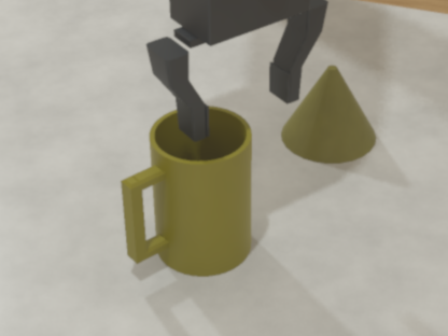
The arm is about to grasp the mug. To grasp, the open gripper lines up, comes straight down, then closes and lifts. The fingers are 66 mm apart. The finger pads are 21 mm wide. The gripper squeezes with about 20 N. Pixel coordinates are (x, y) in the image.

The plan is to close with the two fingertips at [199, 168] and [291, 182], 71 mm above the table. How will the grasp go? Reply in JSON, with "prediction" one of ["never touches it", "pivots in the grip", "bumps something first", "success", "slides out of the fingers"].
{"prediction": "success"}
